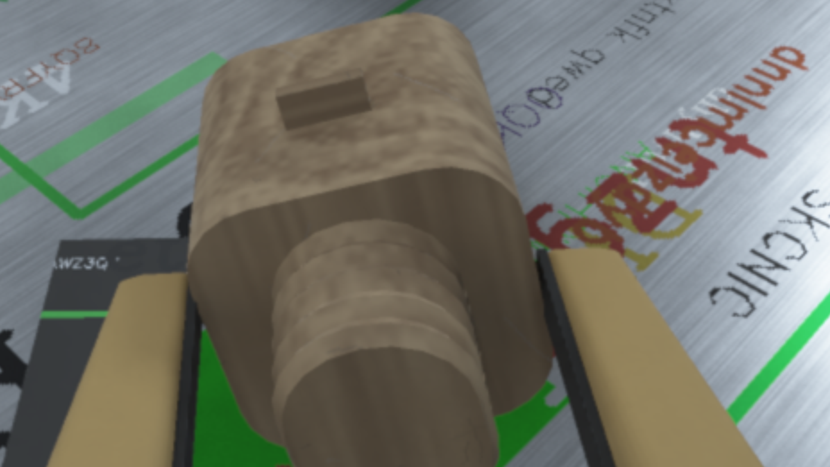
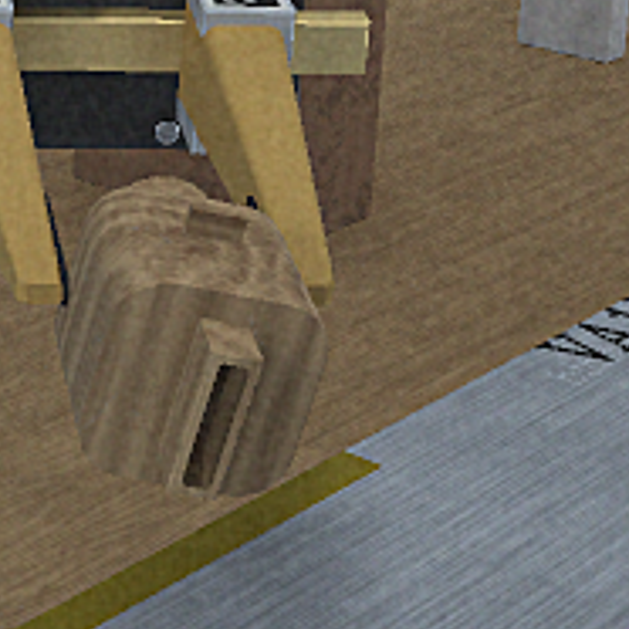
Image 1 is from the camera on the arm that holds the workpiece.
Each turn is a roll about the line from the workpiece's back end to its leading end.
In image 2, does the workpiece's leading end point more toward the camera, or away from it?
toward
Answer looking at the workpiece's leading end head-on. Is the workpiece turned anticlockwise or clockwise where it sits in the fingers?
clockwise
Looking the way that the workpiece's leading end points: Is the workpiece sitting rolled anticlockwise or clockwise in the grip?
anticlockwise
